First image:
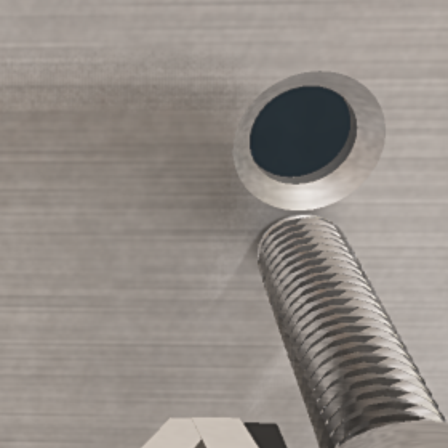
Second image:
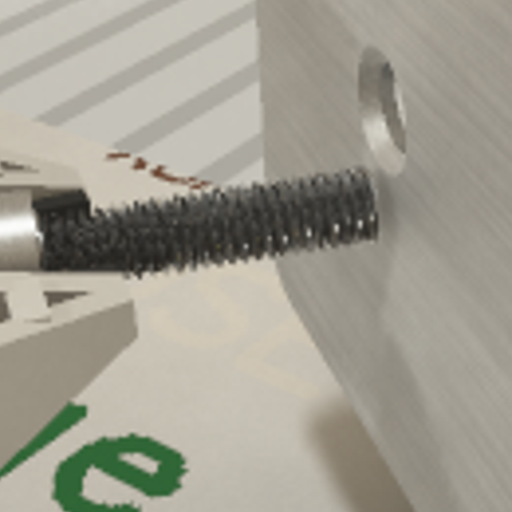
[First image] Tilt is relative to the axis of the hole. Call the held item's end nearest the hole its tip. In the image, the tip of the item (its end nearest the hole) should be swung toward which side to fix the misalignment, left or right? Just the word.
left

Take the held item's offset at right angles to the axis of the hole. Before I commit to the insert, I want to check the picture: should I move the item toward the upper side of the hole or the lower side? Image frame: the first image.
Move it toward the upper side in the picture.

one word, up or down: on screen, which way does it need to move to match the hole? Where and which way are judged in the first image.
up
